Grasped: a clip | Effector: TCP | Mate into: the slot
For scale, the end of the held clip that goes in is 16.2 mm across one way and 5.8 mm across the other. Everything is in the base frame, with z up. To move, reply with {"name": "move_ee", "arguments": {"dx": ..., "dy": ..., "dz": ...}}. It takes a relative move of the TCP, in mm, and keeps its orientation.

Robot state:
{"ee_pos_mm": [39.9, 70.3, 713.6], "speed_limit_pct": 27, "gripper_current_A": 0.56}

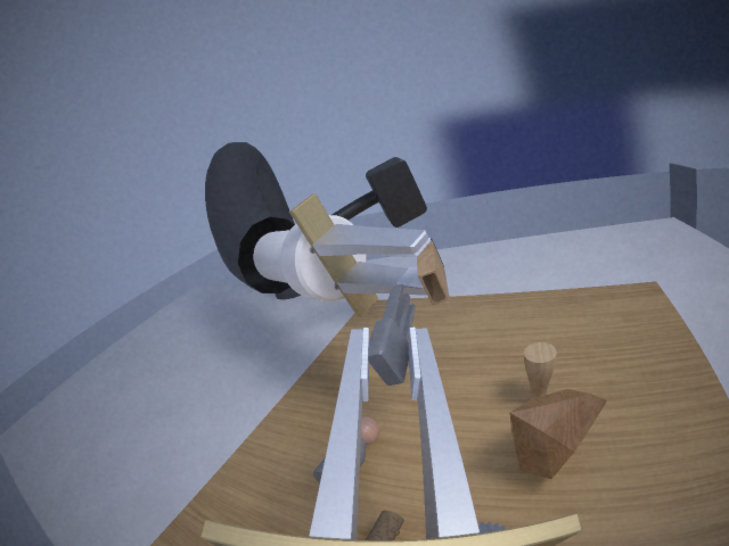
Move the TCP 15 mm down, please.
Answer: {"name": "move_ee", "arguments": {"dx": 0.0, "dy": 0.0, "dz": -15.0}}
